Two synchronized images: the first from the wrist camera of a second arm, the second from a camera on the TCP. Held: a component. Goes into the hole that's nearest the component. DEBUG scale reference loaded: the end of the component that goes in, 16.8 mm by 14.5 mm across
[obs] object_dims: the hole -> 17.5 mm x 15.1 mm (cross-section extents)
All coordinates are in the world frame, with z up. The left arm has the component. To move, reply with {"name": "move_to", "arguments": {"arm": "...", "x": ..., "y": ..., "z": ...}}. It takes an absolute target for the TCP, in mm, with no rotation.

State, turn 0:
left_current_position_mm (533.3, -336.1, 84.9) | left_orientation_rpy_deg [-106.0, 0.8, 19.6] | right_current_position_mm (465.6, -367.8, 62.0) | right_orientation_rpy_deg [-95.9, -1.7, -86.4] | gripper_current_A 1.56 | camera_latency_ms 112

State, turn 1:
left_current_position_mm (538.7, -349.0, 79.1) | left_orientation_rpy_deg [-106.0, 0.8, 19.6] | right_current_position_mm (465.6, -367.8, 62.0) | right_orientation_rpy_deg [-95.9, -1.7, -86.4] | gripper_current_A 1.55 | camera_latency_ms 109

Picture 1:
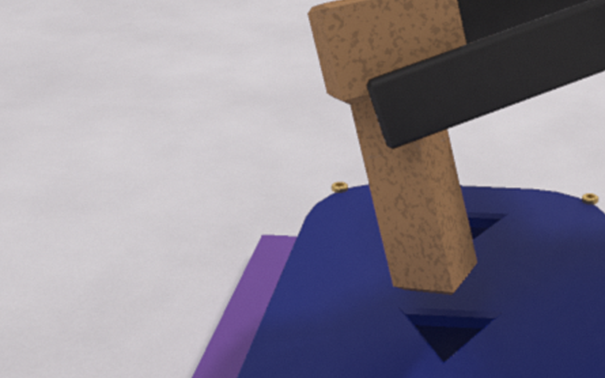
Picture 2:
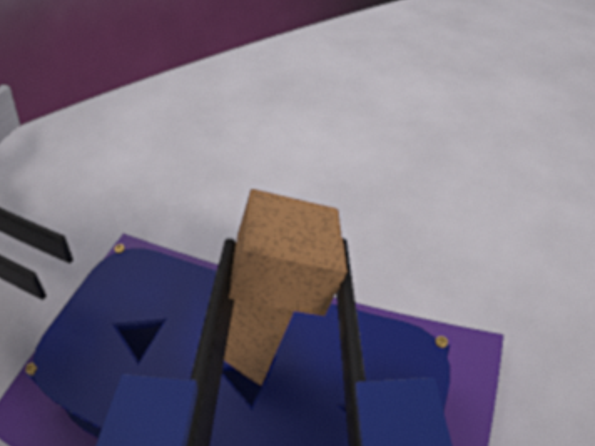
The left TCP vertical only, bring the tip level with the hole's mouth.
{"name": "move_to", "arguments": {"arm": "left", "x": 538.7, "y": -349.0, "z": 69.8}}

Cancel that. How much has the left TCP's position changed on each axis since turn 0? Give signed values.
(5.4, -12.9, -5.8)

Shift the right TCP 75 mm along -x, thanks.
{"name": "move_to", "arguments": {"arm": "right", "x": 390.6, "y": -367.8, "z": 62.0}}
